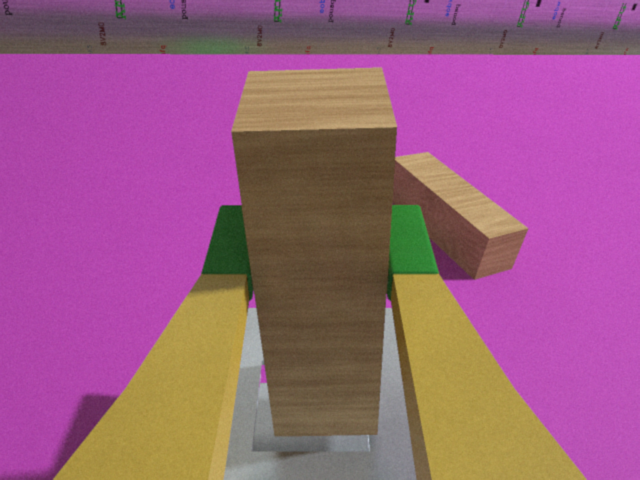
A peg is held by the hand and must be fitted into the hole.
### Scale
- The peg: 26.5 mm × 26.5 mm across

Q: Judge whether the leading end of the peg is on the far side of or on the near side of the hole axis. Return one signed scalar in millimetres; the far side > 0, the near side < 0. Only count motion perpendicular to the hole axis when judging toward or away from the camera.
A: 1

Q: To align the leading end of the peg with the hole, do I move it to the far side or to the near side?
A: near side

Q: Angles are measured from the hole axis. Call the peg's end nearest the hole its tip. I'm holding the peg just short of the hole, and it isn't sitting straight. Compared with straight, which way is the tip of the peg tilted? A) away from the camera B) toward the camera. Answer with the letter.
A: A

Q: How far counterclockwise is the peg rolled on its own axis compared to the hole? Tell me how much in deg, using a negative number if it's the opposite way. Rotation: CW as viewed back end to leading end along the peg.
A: 0

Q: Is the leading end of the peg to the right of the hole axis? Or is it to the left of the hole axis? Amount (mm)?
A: 4 mm right

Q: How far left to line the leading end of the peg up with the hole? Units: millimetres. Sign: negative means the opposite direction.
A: 4

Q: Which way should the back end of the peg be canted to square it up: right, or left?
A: It should be canted right.

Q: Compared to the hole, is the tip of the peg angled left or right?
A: Right.
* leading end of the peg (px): (325, 392)
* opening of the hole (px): (311, 402)
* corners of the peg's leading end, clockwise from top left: (280, 356), (369, 354), (377, 434), (274, 436)
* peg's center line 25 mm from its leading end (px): (323, 330)
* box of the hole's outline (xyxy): [251, 360, 369, 451]
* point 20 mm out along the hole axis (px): (310, 352)
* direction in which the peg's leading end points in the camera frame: [0.03, 0.79, 0.61]
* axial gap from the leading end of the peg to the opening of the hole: 3 mm
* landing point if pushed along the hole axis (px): (325, 399)
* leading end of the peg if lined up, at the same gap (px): (311, 396)
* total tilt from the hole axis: 2°
